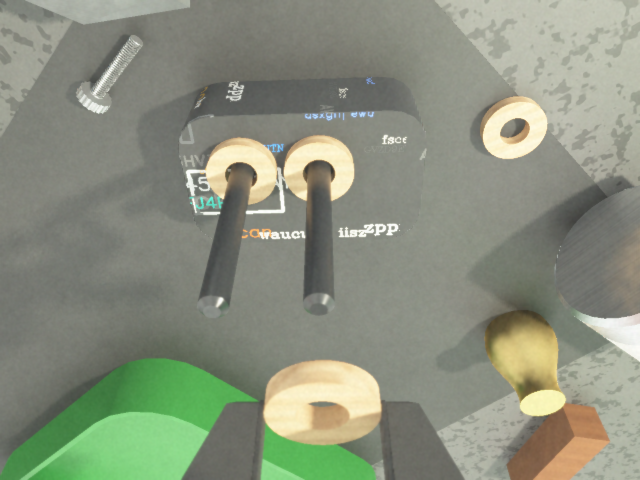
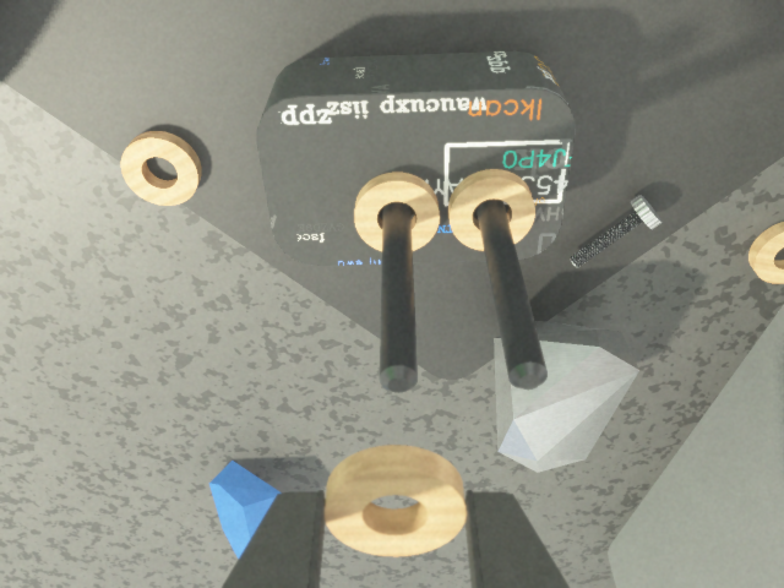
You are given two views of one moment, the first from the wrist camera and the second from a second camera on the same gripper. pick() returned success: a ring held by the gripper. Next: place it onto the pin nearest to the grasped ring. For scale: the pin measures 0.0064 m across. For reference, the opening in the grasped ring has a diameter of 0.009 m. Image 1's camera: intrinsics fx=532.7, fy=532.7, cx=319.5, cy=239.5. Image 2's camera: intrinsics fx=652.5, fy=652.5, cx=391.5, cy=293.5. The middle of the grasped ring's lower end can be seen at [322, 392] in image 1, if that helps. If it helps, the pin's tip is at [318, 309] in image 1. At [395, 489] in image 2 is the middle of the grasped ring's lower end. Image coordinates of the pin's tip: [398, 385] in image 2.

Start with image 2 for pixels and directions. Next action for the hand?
Swing the ring's back end 3° away from the camera, pivoting on its leading end. Then guide it straight on.
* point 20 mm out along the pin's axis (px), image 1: [318, 394]
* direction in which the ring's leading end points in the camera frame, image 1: [0.00, -0.66, 0.75]
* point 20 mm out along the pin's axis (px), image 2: [399, 489]
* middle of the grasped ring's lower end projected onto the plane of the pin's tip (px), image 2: [394, 386]
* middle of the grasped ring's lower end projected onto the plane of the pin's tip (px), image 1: [322, 308]
